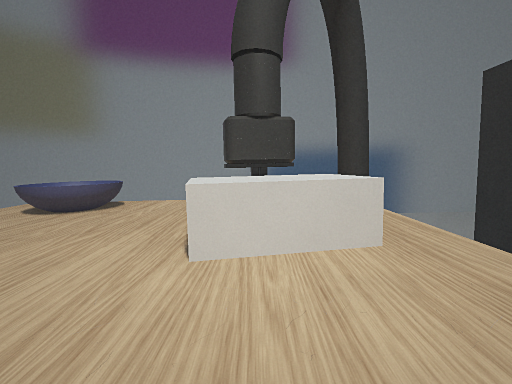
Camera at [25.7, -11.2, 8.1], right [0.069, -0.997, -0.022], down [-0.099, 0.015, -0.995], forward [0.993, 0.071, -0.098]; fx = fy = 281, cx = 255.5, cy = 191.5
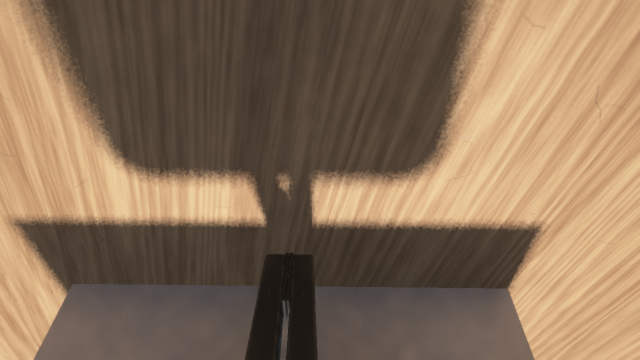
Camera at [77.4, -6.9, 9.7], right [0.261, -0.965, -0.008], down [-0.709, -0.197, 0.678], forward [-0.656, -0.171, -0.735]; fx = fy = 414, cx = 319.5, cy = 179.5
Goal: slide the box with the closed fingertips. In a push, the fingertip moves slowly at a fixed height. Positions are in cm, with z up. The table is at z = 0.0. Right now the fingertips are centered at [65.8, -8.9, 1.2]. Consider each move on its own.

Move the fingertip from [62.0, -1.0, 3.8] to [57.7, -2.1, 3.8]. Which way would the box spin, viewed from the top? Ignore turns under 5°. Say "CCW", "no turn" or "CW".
CCW

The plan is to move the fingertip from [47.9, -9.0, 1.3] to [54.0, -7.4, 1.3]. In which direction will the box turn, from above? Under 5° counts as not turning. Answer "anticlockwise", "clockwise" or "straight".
clockwise

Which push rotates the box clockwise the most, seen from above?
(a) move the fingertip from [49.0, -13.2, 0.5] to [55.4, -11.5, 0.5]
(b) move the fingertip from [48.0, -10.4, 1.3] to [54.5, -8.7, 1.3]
(b)

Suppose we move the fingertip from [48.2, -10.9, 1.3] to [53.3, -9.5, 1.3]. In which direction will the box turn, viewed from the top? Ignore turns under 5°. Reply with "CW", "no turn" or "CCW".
CW

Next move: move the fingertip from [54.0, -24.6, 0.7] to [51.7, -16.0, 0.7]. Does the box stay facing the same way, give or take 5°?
No.

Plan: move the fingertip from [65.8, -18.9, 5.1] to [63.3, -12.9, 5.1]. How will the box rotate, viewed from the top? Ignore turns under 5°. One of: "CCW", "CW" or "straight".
straight

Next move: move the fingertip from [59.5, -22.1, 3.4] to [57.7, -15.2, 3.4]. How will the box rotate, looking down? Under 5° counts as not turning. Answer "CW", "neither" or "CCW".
neither

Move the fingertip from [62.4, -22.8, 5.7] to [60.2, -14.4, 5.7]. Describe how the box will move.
It slides, and turns counterclockwise by about 10° (seen from above).

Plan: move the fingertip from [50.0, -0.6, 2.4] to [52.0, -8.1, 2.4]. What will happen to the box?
It slides, and turns counterclockwise by about 10° (seen from above).

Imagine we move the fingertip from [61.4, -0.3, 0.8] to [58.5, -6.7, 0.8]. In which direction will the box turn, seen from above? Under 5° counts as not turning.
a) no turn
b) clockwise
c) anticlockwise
c

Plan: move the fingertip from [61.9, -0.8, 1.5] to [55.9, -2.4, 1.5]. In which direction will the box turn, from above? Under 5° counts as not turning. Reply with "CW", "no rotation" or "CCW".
CCW
